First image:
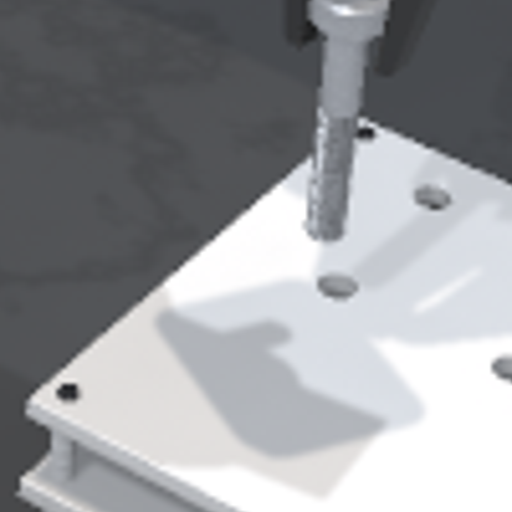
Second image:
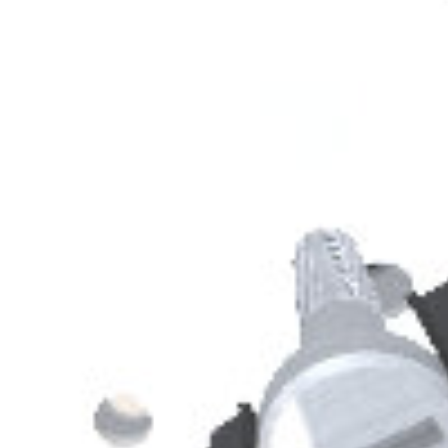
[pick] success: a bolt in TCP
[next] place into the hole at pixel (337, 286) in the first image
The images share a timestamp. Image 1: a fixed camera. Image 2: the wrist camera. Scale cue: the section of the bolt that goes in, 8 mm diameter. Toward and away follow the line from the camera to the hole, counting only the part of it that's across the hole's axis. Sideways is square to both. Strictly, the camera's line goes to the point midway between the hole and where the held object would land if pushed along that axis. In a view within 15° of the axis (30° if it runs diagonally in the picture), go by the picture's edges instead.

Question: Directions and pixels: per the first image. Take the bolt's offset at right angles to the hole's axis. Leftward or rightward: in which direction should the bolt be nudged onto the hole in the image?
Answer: Rightward
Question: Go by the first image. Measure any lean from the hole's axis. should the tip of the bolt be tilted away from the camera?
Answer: no
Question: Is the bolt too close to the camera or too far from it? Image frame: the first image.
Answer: Too close
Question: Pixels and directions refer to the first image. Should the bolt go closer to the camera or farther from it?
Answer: Farther
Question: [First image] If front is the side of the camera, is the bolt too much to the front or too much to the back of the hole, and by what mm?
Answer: Too much to the front, 14 mm.
